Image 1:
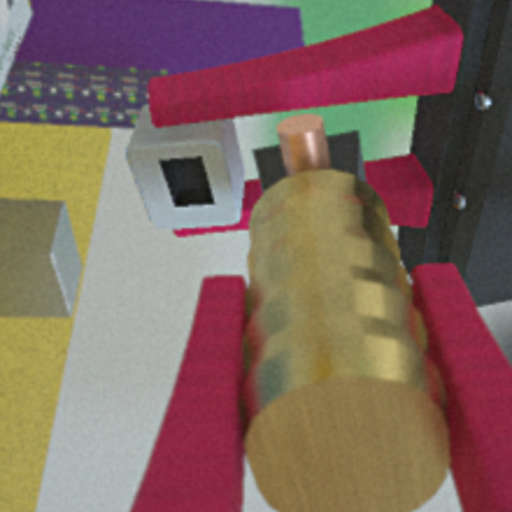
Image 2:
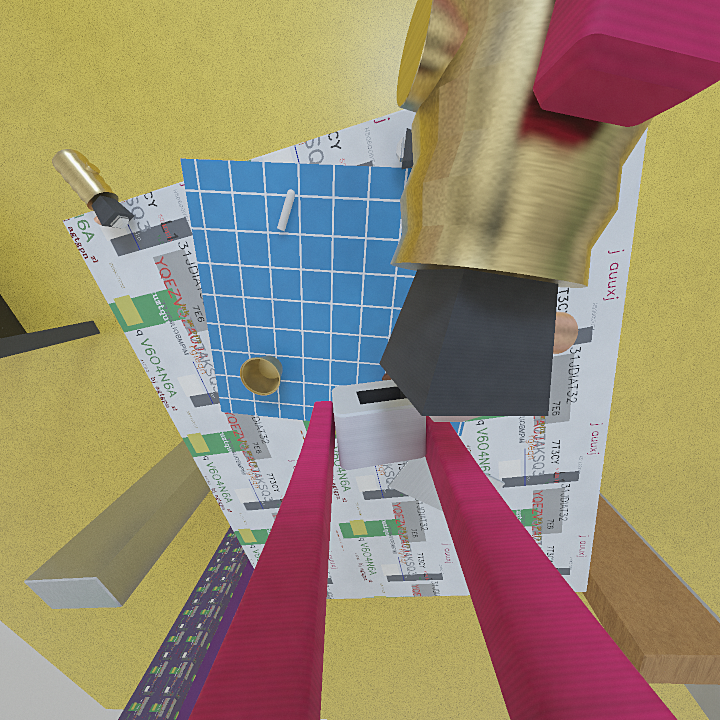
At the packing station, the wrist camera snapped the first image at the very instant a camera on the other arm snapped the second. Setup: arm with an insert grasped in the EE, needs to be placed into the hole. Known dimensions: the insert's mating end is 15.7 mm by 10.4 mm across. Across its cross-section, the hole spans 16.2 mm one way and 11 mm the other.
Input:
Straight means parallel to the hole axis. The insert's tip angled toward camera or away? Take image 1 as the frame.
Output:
away
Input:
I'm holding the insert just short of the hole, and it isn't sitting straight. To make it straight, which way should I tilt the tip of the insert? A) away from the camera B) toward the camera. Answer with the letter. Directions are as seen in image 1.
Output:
B
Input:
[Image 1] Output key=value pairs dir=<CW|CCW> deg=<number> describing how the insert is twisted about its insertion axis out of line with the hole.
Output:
dir=CCW deg=4
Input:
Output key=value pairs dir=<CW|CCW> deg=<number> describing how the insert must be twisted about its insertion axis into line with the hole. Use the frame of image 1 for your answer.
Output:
dir=CW deg=4
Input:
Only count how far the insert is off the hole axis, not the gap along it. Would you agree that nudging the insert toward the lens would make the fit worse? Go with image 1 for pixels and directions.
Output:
Yes
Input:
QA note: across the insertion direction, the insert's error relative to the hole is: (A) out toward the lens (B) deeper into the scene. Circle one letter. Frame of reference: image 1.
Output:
A
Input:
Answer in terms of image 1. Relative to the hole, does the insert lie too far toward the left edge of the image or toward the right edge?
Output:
It lies too far toward the right edge.
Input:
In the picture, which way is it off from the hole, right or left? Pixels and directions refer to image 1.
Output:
right
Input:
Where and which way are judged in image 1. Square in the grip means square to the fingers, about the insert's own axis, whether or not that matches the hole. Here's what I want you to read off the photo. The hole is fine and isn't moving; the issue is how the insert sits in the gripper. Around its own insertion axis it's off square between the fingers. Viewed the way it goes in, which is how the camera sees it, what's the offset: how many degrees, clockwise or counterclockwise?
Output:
9 degrees counterclockwise
